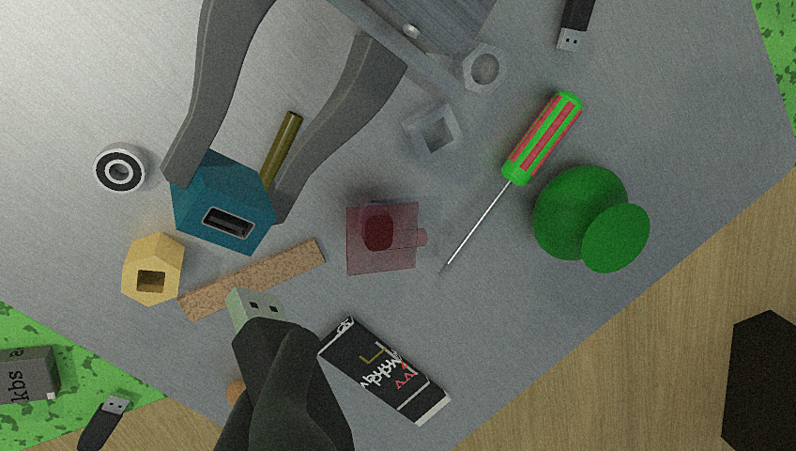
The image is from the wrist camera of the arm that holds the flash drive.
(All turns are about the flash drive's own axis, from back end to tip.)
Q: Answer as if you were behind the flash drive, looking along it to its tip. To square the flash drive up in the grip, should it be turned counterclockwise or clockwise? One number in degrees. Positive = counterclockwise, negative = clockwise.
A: 0
